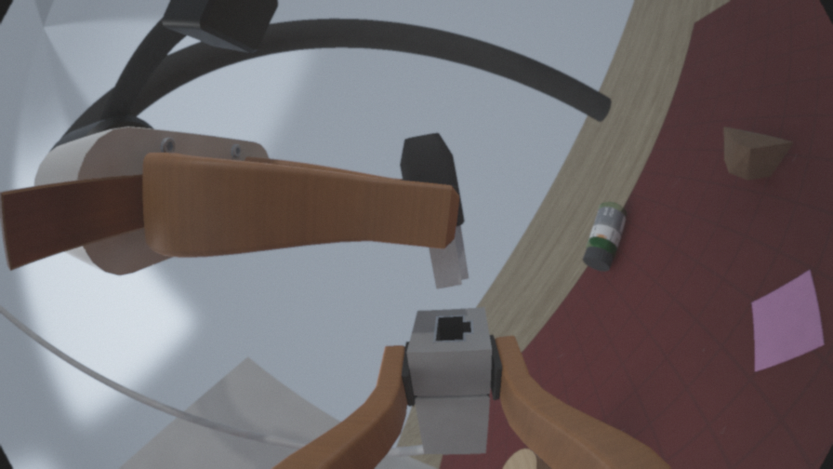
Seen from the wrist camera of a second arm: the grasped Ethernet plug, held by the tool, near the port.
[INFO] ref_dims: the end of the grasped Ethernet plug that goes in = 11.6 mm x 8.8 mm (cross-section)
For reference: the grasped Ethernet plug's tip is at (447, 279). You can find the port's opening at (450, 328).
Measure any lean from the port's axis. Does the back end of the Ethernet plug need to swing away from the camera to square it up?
No
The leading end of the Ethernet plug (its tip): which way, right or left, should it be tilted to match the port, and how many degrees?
Left, 4.9°
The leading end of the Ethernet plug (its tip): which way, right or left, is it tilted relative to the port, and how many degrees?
Right, 4.9°
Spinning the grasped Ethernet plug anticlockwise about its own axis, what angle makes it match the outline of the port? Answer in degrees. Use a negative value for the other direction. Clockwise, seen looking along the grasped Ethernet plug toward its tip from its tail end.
-5.4
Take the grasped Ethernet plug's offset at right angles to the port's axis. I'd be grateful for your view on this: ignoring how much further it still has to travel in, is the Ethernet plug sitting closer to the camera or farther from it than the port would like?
farther
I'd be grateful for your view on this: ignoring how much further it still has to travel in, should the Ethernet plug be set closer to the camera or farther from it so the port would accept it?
closer
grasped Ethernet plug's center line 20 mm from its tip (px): (435, 206)
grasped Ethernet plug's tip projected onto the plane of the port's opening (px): (450, 321)
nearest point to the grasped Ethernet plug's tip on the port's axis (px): (446, 284)
